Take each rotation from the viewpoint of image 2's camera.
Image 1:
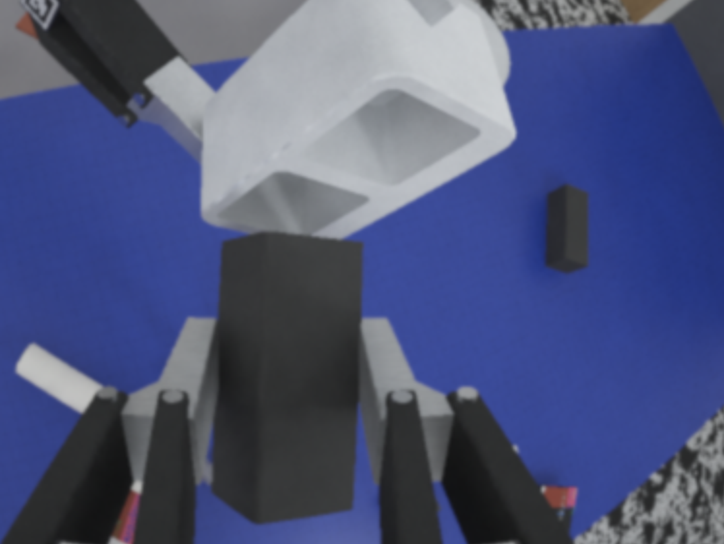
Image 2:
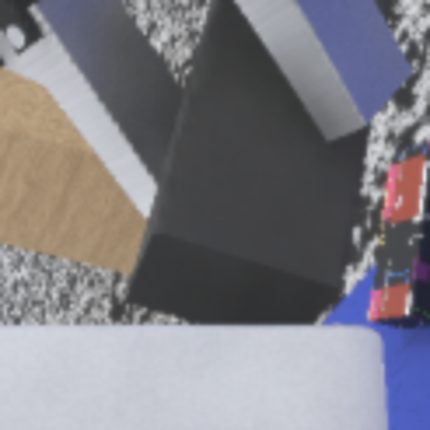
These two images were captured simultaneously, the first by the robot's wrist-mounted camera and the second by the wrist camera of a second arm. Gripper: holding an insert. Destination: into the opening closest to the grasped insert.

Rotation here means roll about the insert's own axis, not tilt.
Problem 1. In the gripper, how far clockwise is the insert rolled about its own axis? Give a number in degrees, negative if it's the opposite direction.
-29
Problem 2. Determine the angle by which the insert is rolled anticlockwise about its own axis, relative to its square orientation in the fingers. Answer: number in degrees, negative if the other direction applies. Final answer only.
+29
